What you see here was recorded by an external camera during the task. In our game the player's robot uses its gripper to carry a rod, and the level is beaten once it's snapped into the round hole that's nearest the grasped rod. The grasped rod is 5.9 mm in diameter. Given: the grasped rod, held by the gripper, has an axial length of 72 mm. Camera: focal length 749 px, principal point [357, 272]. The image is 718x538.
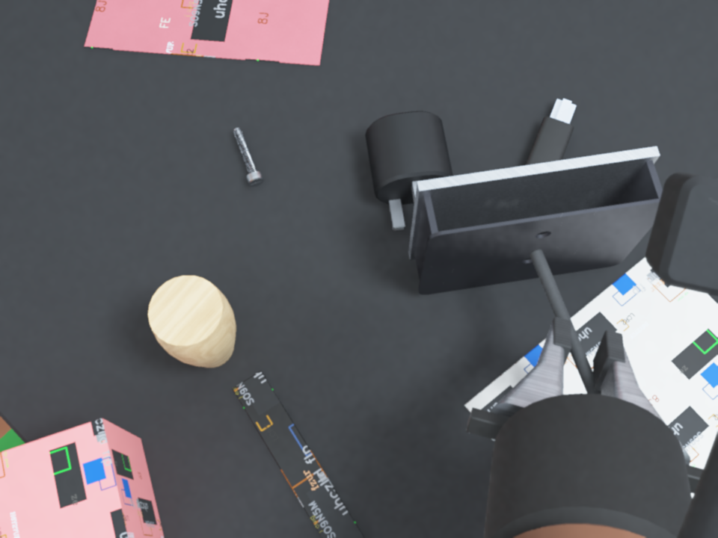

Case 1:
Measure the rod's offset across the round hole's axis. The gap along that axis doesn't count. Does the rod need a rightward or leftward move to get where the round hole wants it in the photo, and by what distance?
Rightward, 5.4 mm
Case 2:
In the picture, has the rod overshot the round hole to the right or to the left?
It has overshot to the left.
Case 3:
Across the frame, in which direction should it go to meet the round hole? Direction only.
right
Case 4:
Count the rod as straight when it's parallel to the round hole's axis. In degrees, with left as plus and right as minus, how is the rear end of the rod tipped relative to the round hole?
-7°
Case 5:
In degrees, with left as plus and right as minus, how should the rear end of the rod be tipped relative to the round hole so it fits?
+7°
